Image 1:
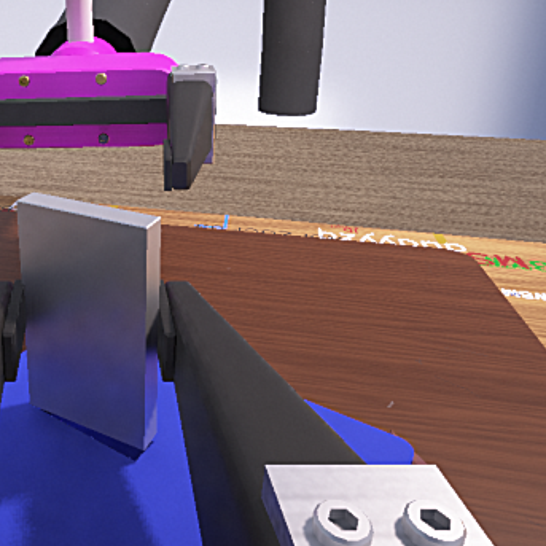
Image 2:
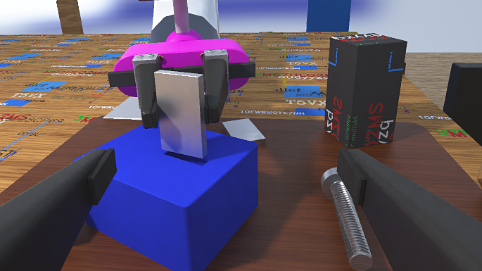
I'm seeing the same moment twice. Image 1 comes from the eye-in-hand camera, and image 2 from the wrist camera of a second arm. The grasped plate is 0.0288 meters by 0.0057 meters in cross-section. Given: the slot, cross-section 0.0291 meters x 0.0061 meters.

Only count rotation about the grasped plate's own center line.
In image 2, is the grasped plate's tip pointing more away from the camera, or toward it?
away

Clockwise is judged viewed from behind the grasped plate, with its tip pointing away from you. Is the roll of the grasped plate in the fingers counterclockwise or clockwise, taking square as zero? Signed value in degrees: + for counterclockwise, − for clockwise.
-31

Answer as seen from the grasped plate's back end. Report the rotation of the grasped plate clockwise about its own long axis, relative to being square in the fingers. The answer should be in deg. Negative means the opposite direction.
31
